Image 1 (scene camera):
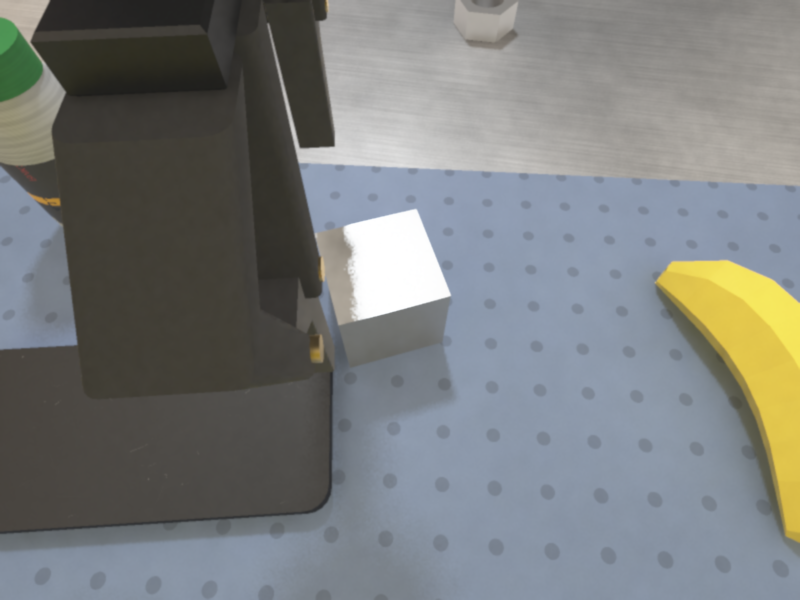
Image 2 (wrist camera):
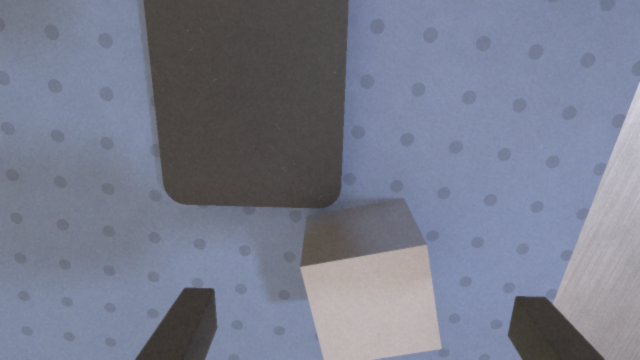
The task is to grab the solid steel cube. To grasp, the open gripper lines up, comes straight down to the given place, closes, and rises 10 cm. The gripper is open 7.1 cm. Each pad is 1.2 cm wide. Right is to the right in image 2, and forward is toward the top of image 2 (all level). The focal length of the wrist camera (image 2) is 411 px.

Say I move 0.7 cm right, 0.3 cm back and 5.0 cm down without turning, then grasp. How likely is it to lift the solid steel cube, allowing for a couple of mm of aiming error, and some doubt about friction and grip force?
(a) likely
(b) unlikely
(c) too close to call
a

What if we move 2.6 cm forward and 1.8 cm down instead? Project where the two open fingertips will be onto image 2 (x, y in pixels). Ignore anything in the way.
(225, 183) and (497, 190)

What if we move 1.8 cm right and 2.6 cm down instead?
(297, 256) and (535, 262)

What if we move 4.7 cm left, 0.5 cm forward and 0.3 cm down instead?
(30, 281) and (317, 288)

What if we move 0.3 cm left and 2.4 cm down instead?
(226, 259) and (466, 265)

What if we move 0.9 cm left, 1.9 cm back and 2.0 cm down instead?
(209, 319) and (443, 325)
